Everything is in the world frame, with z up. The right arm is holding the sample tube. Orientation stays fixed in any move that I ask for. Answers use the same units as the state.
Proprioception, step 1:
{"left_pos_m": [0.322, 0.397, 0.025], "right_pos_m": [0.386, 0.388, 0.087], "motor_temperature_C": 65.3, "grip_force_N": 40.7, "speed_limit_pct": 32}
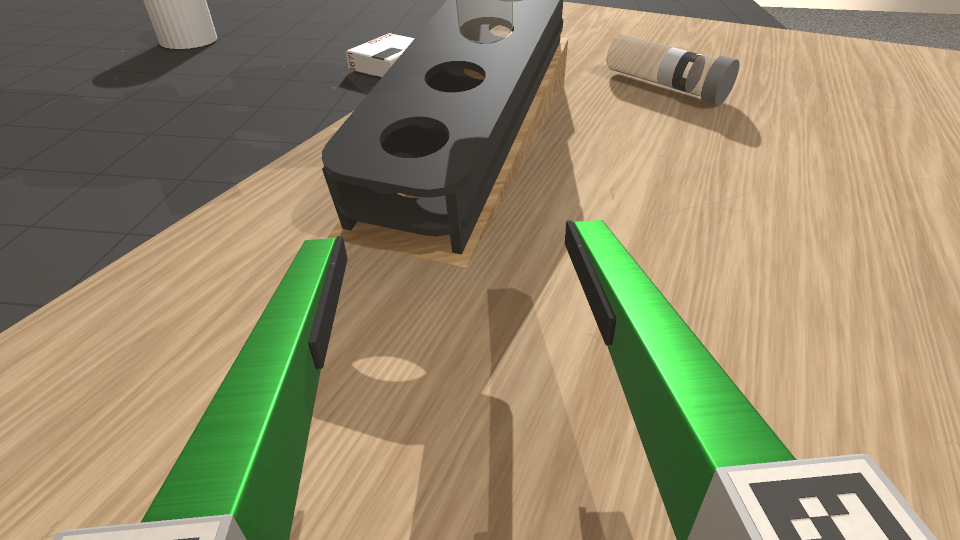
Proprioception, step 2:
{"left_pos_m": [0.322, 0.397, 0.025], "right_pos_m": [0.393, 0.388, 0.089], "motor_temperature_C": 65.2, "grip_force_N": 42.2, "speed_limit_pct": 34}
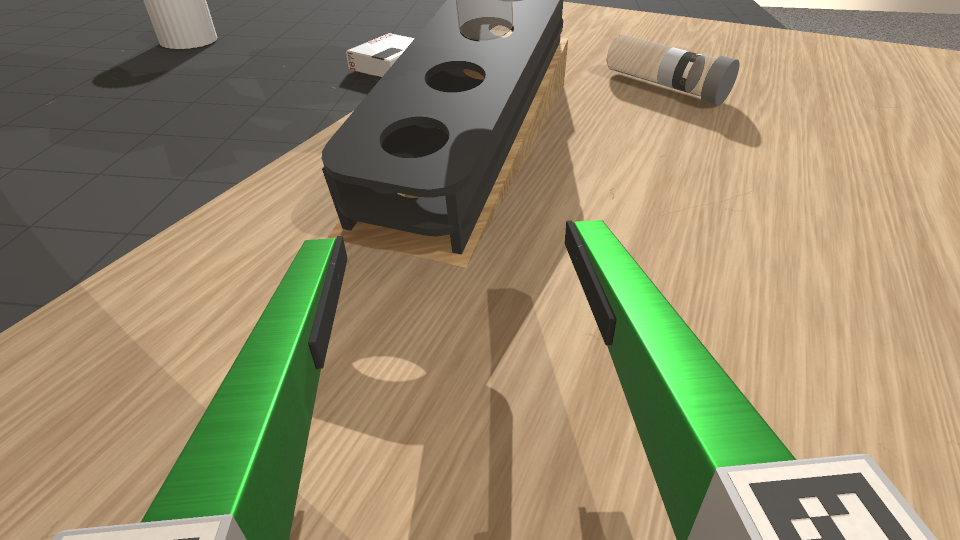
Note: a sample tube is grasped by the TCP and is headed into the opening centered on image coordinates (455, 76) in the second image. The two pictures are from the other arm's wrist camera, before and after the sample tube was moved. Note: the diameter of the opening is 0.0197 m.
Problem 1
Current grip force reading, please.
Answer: 42.2 N

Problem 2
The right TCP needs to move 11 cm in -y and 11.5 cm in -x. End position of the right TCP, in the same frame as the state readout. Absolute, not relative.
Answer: [0.278, 0.278, 0.089]

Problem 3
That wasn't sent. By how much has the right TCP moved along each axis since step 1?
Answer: [0.007, 0.000, 0.002]
